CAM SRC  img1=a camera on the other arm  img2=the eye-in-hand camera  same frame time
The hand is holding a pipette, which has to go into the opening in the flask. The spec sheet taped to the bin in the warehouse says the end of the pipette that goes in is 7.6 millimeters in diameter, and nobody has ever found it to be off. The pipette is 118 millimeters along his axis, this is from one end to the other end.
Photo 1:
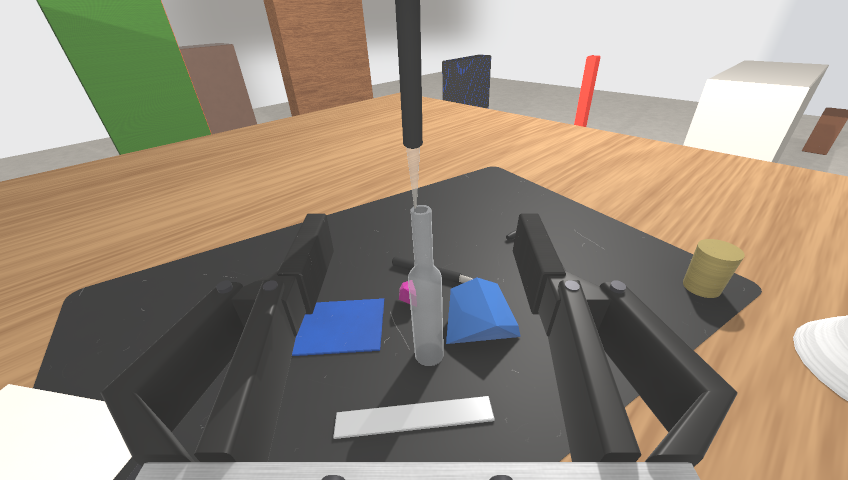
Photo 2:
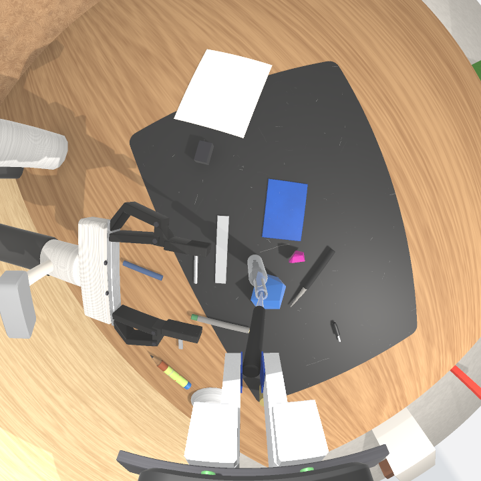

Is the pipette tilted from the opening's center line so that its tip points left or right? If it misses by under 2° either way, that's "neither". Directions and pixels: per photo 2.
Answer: Right
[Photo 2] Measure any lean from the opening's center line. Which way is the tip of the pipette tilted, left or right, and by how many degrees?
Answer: Right, 7 degrees
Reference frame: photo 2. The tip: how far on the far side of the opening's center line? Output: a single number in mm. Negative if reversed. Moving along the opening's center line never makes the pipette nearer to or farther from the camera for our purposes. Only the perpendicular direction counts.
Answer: -3.3
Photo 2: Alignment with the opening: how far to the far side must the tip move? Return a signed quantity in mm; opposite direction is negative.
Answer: 3.3
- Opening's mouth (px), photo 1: (420, 209)
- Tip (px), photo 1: (415, 207)
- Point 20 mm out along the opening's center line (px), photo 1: (419, 179)
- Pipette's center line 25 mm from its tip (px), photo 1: (414, 170)
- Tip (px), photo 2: (261, 292)
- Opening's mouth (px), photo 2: (261, 294)
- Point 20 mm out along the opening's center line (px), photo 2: (263, 302)
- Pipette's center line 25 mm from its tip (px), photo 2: (260, 302)
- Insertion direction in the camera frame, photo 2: [0.01, -0.16, 0.99]
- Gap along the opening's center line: 2.0 mm
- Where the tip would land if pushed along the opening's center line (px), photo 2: (261, 291)
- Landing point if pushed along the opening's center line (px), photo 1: (415, 210)
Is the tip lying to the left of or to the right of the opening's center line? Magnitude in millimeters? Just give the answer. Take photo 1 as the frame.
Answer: 3.3 mm left
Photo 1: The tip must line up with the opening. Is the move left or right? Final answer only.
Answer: Right
